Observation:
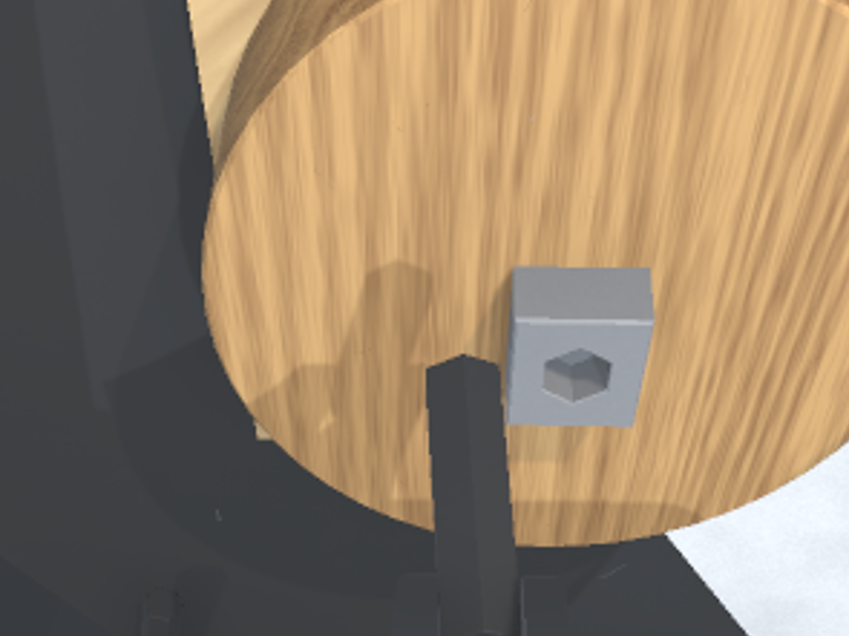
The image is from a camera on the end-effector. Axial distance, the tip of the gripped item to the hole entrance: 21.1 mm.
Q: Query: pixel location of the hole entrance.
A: (576, 377)
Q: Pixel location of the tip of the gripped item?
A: (461, 377)
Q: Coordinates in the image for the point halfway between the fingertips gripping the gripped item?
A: (480, 588)
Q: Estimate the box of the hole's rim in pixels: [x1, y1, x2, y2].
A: [543, 351, 610, 402]
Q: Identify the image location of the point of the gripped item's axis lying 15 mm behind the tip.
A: (470, 497)
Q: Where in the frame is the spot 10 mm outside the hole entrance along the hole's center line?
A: (579, 433)
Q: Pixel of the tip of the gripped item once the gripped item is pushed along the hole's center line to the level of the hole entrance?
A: (463, 248)
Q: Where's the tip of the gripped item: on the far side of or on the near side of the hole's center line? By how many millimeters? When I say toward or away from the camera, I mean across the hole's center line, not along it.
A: 21.7 mm to the near side
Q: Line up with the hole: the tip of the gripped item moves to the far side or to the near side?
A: Far side
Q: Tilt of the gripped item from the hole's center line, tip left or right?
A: Left
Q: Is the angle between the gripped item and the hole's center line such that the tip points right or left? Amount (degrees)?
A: 4° left
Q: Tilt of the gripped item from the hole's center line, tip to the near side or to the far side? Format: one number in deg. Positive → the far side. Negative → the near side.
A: -11
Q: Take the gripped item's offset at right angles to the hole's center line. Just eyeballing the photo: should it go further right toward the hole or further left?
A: It should go further right.
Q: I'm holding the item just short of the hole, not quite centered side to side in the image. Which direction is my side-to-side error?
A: Leftward.
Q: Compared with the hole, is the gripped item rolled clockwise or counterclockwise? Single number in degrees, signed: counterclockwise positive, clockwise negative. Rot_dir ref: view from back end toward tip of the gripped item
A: 1
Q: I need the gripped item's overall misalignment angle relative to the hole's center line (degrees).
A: 12
